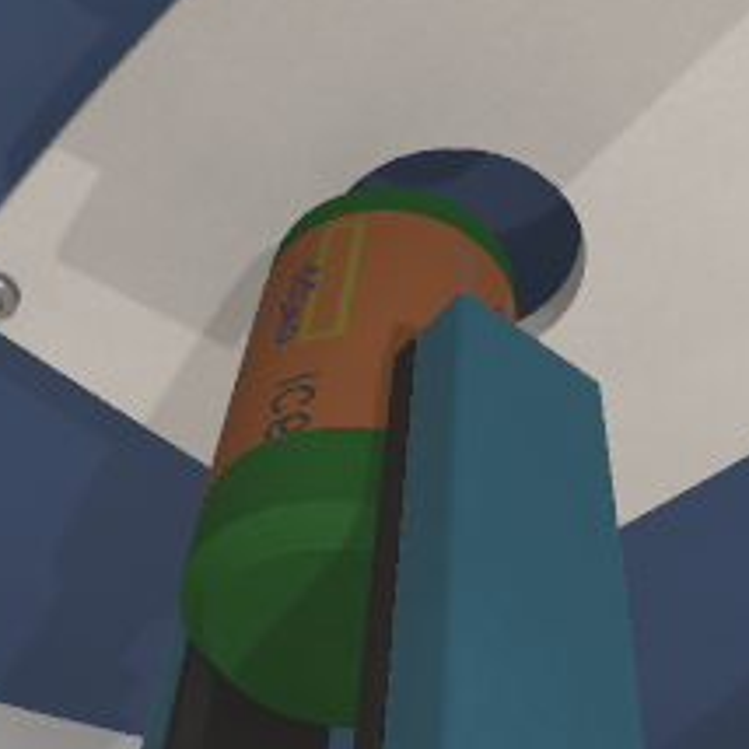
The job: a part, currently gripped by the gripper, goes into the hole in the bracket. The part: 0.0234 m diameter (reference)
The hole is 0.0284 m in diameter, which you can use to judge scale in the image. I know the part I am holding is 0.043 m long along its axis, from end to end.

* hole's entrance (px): (452, 263)
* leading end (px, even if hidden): (392, 284)
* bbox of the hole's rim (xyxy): [319, 148, 586, 362]
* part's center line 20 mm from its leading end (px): (375, 418)
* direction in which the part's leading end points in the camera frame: [0.02, -0.68, 0.74]
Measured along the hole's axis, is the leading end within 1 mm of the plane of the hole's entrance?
no
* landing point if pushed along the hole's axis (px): (395, 230)
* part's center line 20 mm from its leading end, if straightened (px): (386, 433)
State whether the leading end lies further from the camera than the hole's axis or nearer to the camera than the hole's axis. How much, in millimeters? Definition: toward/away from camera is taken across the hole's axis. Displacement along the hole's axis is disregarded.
nearer, 4.2 mm
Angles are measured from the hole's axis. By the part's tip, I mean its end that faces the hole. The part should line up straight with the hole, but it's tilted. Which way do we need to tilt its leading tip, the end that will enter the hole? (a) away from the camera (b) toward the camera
b
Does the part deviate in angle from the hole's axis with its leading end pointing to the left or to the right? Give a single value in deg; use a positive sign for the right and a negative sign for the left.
2
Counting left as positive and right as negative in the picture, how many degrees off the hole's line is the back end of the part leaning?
2°
